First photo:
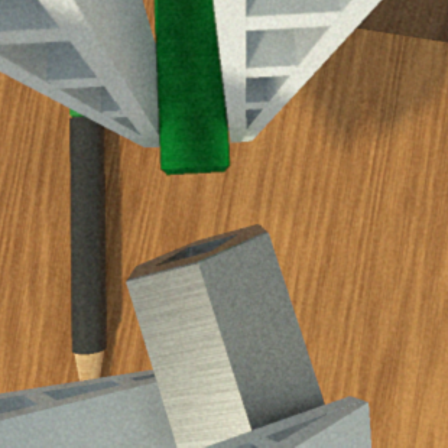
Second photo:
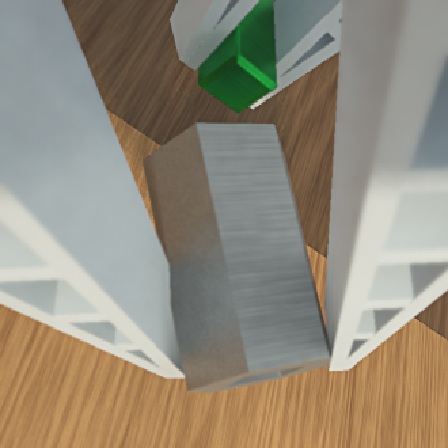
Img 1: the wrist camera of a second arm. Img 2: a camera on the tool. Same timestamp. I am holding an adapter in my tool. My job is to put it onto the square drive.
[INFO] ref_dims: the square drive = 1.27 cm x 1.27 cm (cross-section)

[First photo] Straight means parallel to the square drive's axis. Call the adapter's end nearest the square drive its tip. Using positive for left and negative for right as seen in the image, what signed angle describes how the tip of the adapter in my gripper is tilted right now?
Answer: 15°

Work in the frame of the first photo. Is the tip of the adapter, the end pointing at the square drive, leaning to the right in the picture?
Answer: No

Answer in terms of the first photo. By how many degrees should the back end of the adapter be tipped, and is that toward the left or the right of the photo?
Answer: 15°, toward the left.

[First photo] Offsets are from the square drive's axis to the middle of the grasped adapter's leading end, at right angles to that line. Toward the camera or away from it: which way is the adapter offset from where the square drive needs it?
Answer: Away

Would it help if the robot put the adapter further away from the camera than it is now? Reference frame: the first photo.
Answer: No

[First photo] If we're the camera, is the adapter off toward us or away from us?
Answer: away from us
